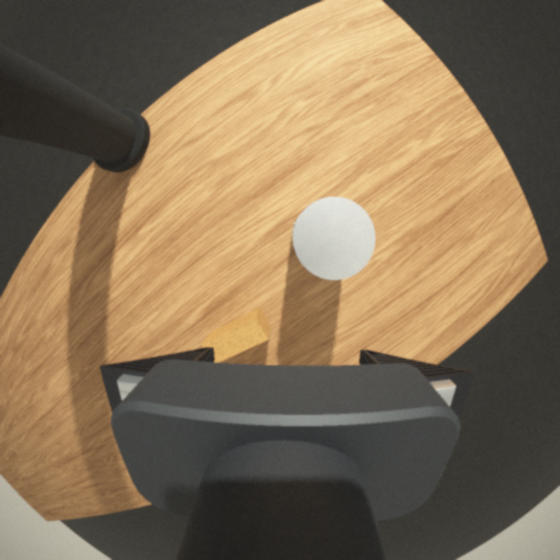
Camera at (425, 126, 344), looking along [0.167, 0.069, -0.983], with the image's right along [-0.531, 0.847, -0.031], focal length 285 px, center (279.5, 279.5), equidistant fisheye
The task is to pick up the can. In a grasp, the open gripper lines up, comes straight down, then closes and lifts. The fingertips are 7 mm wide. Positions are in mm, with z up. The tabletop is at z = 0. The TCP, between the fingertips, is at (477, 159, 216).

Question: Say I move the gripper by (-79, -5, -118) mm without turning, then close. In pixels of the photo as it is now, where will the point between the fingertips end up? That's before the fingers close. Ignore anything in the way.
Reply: (332, 220)

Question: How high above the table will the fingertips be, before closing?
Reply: 98 mm

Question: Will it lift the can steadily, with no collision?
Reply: Yes
